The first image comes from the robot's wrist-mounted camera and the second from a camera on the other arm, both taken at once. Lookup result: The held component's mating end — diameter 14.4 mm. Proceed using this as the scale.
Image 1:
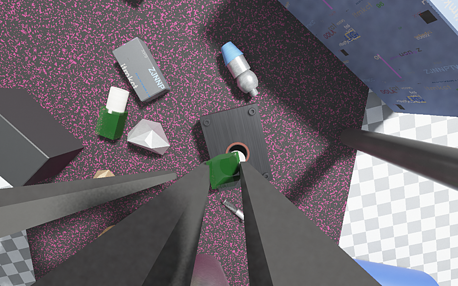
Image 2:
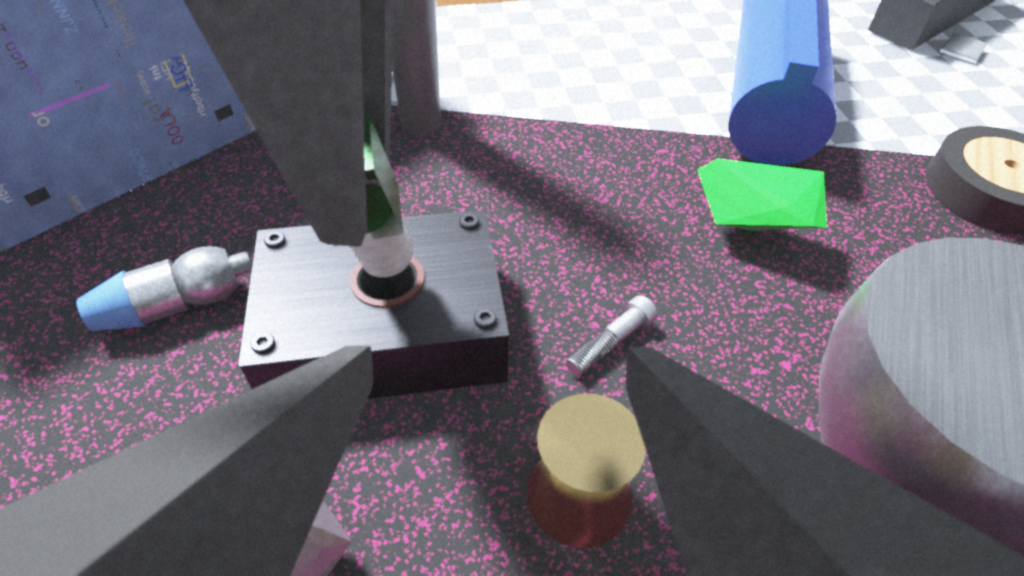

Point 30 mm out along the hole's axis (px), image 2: (371,194)

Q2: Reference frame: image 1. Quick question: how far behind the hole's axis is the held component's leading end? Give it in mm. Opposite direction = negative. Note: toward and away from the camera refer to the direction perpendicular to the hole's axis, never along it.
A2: +1
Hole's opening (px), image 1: (237,154)
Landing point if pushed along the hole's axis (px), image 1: (236,155)
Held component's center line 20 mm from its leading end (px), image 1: (230,165)
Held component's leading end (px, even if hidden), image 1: (236,159)

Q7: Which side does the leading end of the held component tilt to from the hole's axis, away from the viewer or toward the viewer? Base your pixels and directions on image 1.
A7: Away

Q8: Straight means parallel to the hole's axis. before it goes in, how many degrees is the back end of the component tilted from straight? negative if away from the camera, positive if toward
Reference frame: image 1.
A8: +7°
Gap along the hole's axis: 11 mm
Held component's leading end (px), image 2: (387,253)
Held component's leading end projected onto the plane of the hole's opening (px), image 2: (392,280)
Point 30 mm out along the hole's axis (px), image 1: (238,165)
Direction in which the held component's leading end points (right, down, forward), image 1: [0.25, -0.11, 0.96]
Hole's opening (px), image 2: (387,277)

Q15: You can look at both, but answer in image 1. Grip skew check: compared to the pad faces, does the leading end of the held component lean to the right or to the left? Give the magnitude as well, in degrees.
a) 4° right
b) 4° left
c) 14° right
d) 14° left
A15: c

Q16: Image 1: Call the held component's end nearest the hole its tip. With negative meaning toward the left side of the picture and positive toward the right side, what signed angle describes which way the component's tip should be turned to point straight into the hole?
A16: -13°

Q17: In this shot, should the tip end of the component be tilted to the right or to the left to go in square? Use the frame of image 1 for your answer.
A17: It should be tilted to the left.
